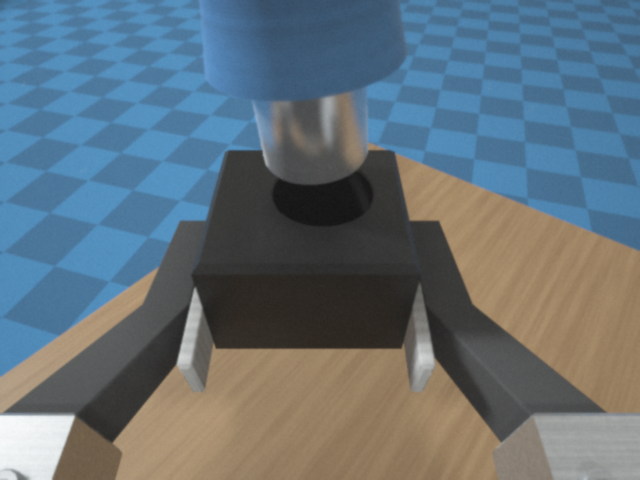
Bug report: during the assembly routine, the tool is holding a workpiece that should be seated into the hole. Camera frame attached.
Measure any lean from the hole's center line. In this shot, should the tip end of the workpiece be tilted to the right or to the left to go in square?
It should be tilted to the left.
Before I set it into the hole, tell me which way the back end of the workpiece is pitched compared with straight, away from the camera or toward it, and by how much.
Away from the camera by 3°
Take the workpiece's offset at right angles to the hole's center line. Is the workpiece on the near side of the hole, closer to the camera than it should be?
No
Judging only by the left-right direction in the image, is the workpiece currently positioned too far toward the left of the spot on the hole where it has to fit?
Yes
